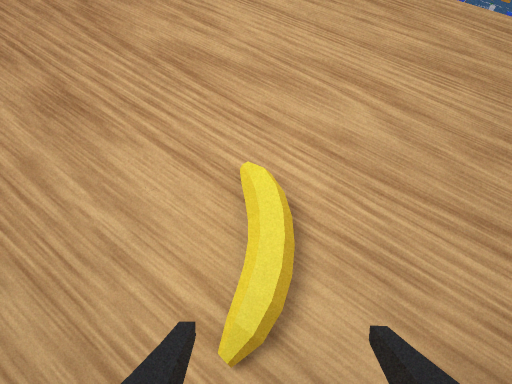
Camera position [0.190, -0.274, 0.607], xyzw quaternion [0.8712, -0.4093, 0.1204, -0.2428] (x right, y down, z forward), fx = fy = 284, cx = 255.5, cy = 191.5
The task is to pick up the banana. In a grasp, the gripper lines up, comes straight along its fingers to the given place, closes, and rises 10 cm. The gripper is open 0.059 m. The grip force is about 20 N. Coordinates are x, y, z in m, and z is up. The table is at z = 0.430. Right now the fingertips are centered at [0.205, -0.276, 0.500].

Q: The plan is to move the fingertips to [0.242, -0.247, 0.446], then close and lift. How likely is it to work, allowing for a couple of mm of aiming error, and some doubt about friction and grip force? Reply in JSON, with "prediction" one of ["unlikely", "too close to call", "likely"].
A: {"prediction": "too close to call"}

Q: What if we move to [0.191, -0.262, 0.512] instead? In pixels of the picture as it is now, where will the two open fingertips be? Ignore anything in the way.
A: [125, 331] and [321, 336]

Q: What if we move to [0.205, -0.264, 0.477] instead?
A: [185, 315] and [324, 318]

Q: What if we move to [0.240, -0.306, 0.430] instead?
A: [299, 327] and [403, 329]

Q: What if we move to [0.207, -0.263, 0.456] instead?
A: [197, 315] and [317, 318]

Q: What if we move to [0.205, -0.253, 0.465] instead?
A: [175, 303] and [299, 306]

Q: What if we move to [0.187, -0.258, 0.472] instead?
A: [146, 343] and [287, 346]
